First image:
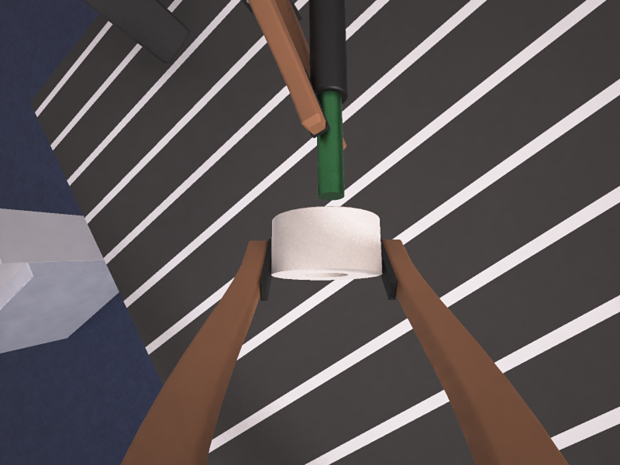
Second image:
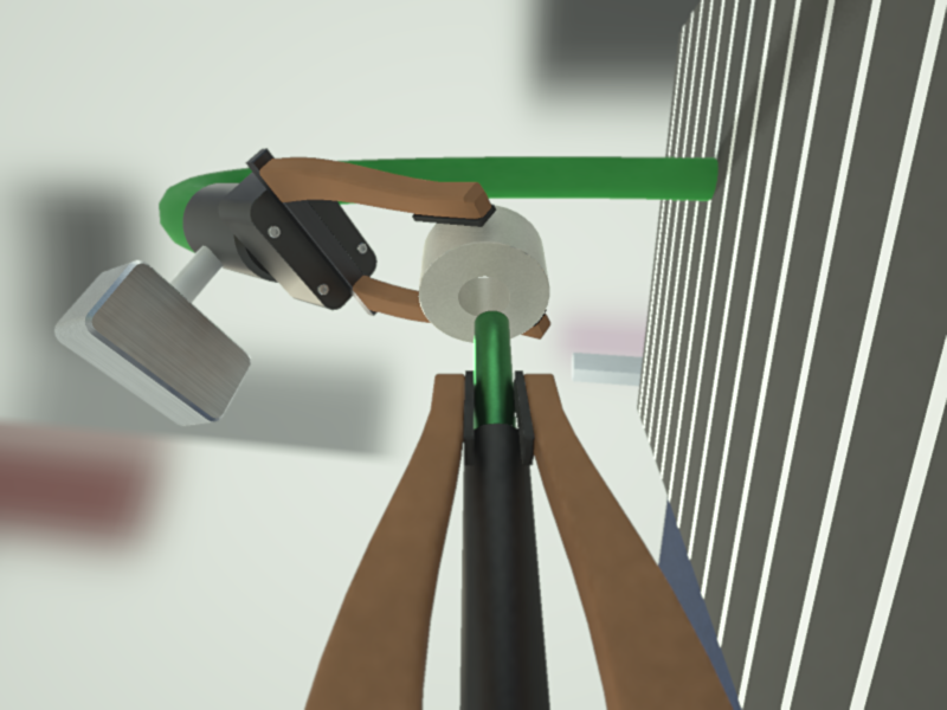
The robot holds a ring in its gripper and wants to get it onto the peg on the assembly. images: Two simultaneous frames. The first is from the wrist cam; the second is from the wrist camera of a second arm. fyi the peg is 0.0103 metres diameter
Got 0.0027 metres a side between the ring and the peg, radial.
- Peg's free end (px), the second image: (491, 323)
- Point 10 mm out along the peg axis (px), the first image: (331, 221)

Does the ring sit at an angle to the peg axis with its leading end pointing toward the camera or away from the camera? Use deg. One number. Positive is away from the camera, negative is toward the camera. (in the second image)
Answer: 0
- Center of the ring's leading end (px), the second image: (484, 297)

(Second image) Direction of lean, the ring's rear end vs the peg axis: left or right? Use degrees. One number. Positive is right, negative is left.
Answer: 0
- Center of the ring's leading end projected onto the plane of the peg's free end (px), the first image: (325, 195)
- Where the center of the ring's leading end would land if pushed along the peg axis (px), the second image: (484, 319)

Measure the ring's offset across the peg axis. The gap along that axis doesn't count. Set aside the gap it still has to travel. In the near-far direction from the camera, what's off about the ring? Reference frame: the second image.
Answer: It's too near the camera.
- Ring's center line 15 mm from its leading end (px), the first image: (326, 261)
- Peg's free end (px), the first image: (331, 196)
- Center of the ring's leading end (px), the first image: (325, 221)
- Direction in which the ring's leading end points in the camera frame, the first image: [-0.01, -0.98, 0.22]
